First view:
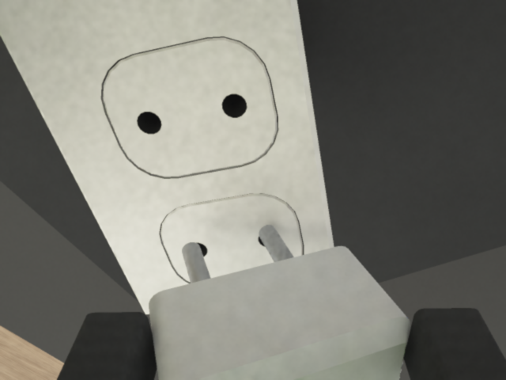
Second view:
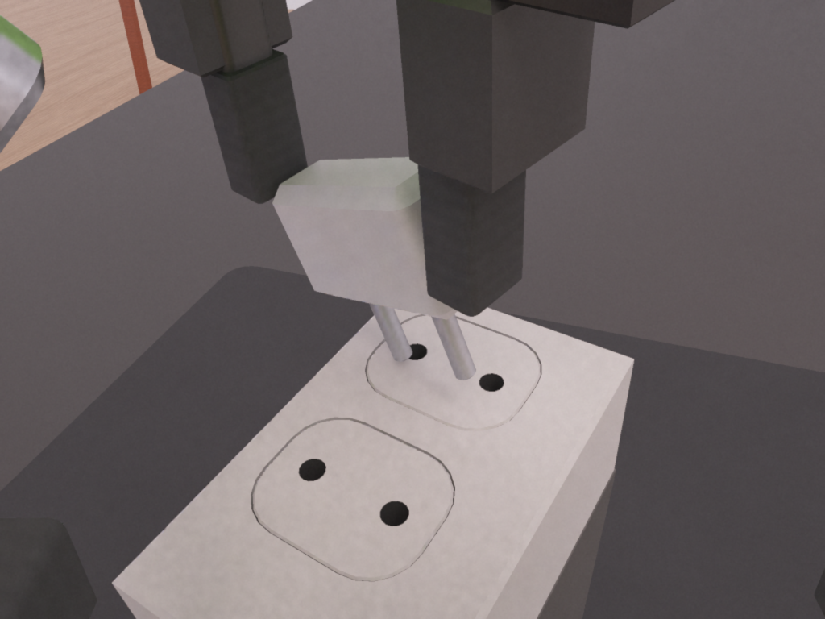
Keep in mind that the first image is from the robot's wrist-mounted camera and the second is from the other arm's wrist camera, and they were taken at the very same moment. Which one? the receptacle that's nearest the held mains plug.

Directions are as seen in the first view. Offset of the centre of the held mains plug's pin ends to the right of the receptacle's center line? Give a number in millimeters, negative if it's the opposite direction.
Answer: -0.9
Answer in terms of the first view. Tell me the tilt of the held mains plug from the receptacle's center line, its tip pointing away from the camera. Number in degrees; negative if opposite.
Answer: 6
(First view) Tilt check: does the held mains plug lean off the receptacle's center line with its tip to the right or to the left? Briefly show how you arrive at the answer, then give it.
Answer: Tip at (229, 239)
30 mm back along its center line: (272, 331)
If it were straight, that would be at (216, 344)
The difference has a component of 53.3 px to the right
At about 5.49 px/mm, that's 53.3 / 5.49 = 9.7 mm
Its back end leans asin(9.7 / 30) = 19° that way, so its tip points to the left
So: left
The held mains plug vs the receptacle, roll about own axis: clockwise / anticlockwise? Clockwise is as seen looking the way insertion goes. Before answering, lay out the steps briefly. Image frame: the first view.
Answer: Across its tip, its midline runs from (181, 250) to (274, 229)
Matched to the receptacle, that would run from (183, 257) to (273, 222)
So it's rolled about 10° clockwise
So: clockwise
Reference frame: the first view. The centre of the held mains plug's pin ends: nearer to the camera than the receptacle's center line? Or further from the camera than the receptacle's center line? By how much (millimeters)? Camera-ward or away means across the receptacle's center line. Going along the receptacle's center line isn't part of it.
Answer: 5.7 mm nearer
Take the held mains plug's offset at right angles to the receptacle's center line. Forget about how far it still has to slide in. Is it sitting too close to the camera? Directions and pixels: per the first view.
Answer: Yes
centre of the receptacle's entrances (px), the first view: (232, 244)
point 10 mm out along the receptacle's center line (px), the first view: (229, 271)
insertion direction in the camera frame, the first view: [0.02, -0.54, 0.84]
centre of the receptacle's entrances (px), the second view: (452, 366)
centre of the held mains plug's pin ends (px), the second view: (433, 365)
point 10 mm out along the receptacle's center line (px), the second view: (450, 332)
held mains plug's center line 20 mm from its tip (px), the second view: (400, 284)
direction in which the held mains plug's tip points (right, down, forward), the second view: [0.34, 0.82, 0.45]
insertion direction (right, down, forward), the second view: [0.07, 0.75, 0.66]
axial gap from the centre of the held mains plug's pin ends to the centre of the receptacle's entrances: 5.0 mm
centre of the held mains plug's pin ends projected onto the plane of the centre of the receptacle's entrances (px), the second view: (434, 381)
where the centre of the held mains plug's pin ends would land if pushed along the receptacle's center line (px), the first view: (231, 227)
